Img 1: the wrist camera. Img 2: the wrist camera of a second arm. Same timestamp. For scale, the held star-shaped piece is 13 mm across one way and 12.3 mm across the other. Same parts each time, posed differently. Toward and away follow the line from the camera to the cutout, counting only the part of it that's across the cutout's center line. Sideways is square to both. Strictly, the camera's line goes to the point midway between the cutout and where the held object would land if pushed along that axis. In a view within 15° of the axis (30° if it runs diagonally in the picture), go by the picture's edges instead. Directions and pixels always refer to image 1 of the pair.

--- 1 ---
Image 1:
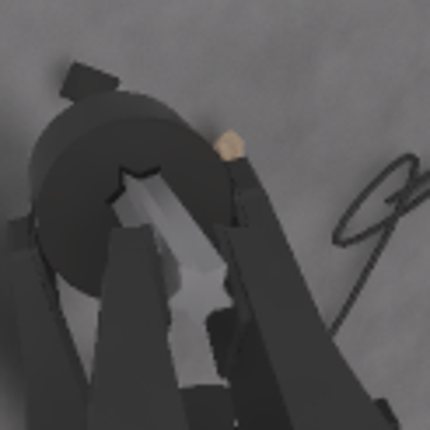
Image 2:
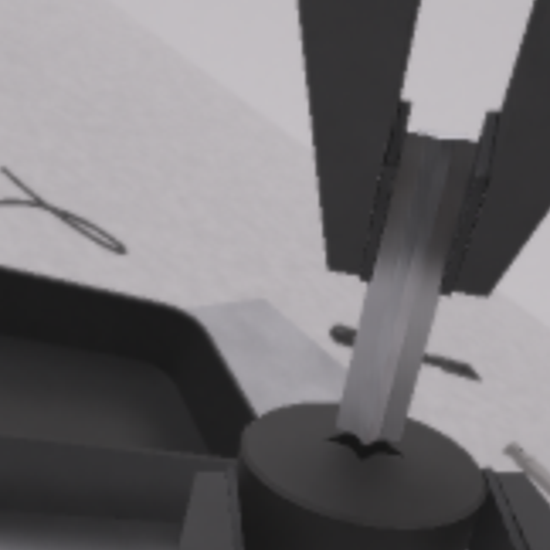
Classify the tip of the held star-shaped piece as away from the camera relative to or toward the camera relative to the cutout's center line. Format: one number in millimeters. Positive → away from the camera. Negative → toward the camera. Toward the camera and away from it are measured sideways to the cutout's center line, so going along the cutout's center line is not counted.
0
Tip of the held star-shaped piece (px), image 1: (139, 195)
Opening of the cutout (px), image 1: (137, 192)
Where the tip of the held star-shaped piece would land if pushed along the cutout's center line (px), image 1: (137, 192)
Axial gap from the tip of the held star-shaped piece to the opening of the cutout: 3 mm

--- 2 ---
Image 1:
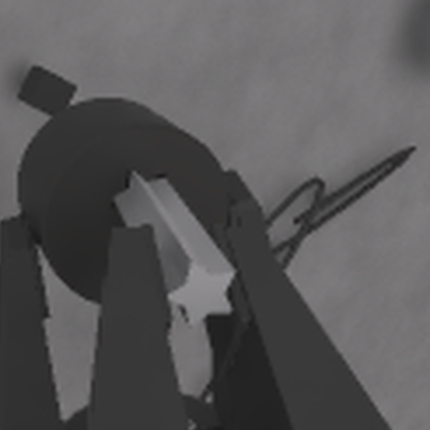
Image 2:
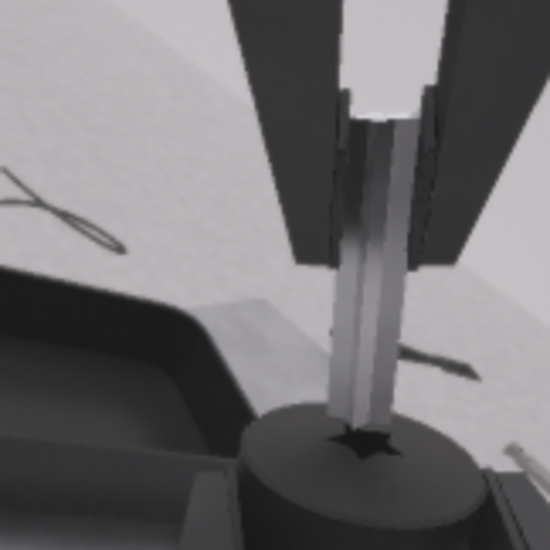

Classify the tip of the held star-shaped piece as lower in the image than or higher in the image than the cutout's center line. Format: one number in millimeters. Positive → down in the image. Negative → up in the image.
-2
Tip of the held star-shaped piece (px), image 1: (141, 195)
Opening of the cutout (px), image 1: (142, 198)
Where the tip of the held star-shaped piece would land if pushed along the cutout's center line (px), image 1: (135, 190)
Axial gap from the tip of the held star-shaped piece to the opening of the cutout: 5 mm

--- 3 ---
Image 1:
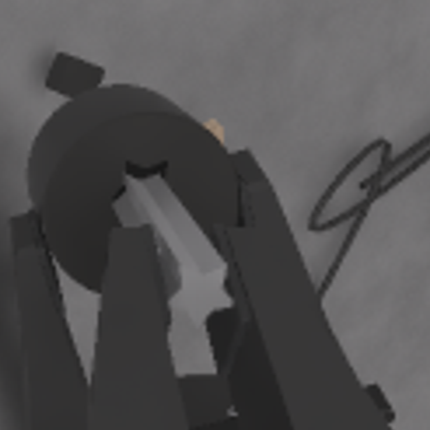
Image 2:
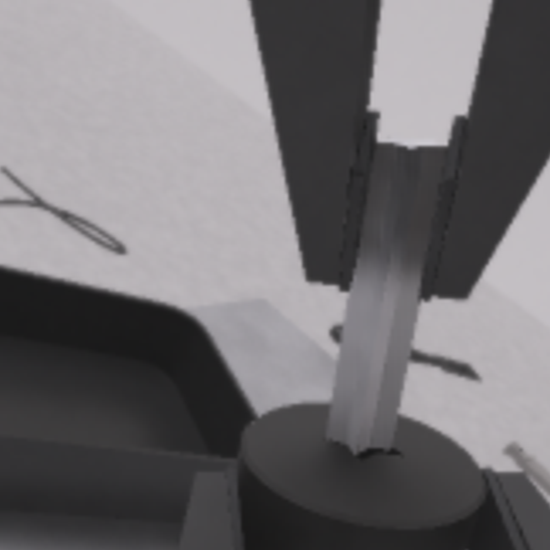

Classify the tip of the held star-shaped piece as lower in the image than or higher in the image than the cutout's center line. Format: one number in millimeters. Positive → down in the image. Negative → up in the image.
2
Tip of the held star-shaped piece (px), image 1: (139, 195)
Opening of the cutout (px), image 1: (145, 187)
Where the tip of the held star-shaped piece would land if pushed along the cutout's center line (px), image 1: (138, 194)
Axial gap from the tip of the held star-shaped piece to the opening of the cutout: 1 mm

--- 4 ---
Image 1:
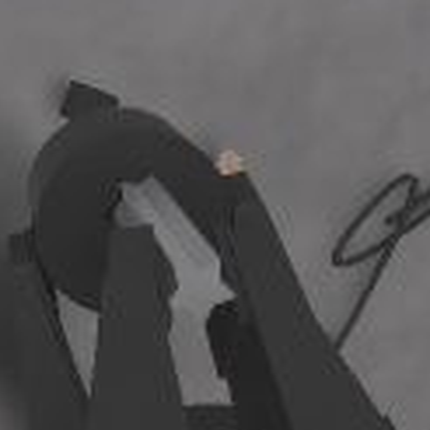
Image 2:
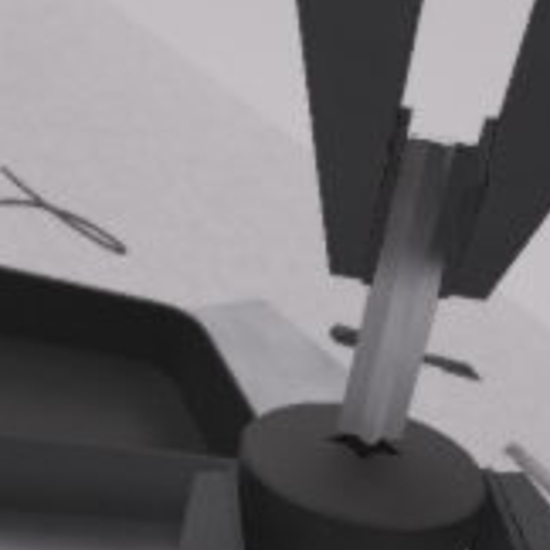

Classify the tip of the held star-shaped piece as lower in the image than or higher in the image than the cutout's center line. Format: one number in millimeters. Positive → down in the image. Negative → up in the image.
-2
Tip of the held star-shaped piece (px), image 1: (138, 200)
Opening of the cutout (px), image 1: (136, 206)
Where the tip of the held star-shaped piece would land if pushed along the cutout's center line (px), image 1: (137, 198)
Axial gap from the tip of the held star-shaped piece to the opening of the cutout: 2 mm

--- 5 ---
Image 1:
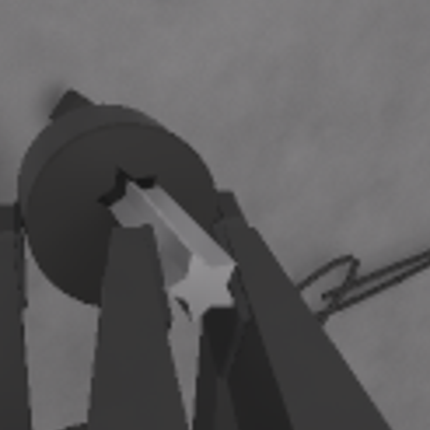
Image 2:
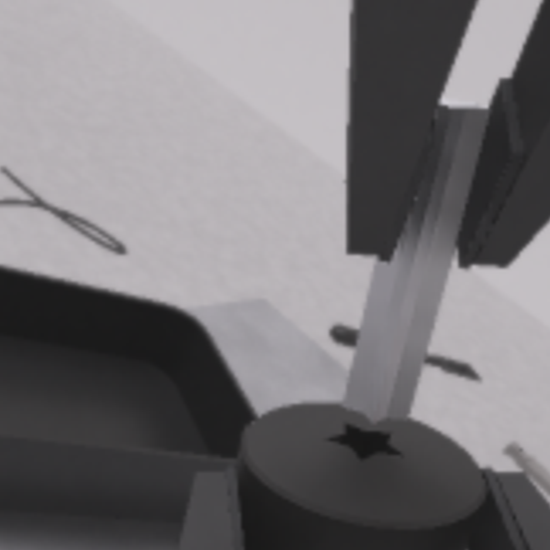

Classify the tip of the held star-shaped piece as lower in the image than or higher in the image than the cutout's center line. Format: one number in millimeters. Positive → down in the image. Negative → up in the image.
0
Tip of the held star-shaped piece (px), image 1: (137, 205)
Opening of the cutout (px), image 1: (129, 197)
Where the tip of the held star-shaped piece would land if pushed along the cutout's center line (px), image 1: (131, 197)
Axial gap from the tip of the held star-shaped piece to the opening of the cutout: 7 mm
